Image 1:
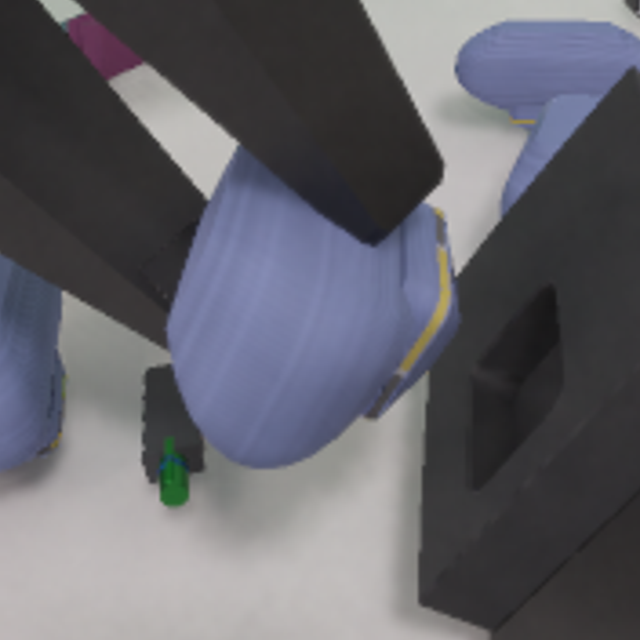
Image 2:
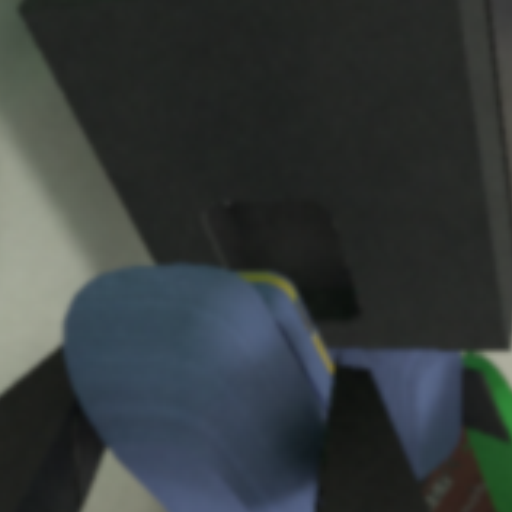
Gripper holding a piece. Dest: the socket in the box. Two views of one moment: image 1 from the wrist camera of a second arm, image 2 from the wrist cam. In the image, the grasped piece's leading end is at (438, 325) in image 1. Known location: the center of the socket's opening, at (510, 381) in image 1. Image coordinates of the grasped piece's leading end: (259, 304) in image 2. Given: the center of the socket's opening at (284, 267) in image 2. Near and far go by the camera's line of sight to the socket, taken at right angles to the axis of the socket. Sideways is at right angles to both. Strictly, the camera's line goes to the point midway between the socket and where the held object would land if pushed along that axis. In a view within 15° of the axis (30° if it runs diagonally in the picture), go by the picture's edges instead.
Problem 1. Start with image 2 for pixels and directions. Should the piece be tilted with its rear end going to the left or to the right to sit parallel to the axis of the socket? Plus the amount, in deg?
left, 1°
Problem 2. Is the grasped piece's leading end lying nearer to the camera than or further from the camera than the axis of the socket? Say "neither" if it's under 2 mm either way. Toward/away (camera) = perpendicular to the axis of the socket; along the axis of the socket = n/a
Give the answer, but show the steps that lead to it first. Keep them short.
Image 2: leading end at (259, 304), socket at (284, 267)
Image 1: leading end at (438, 325), socket at (510, 381)
Let g be the gap along the axis, d the offset away from image 2's camera, and s the offset to the right in image 2
s ≈ -1.8 mm
In image 2 it looks 6.2 mm out along the axis: 0.77 g + 0.64 d = 6.2
In image 1 it looks 11.6 mm out along the axis: 0.93 g - 0.18 d - 0.32 s = 11.6
Solving: g = 11.1 mm, d = -3.7 mm
So: nearer
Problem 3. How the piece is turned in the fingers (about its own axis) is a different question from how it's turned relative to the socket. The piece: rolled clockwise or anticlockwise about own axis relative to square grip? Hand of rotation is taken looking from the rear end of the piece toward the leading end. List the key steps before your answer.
Across its leading end, its midline runs from (232, 305) to (288, 304)
Square in the fingers, that would run from (230, 298) to (290, 311)
So it's rolled about 21° anticlockwise
So: anticlockwise
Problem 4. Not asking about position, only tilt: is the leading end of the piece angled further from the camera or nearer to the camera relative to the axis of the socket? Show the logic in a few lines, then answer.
If it were straight, the piece would be seen about 53° from end-on
It's seen about 57° from end-on
Its rear end leans 57 - 53 = 4° further from the camera, so its leading end points nearer to the camera
So: nearer
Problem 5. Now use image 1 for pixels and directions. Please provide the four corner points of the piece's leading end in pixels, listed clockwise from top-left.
(454, 274), (460, 325), (422, 378), (419, 324)
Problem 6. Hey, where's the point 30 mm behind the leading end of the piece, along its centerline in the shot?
(223, 231)
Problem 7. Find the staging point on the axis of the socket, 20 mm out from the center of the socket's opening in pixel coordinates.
(375, 312)
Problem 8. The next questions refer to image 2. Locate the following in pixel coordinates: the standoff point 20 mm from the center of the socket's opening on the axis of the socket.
(251, 370)
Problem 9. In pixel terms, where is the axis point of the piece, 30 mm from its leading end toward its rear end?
(204, 487)
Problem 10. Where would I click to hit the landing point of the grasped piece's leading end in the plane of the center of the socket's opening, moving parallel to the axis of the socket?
(278, 249)
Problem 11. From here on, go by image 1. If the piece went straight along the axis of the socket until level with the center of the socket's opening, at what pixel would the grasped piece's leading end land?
(510, 362)
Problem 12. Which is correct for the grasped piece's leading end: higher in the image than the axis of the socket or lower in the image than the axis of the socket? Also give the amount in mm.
higher, 2.2 mm
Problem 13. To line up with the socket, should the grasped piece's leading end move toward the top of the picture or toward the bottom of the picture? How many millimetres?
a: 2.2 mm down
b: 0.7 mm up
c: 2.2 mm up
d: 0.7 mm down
a
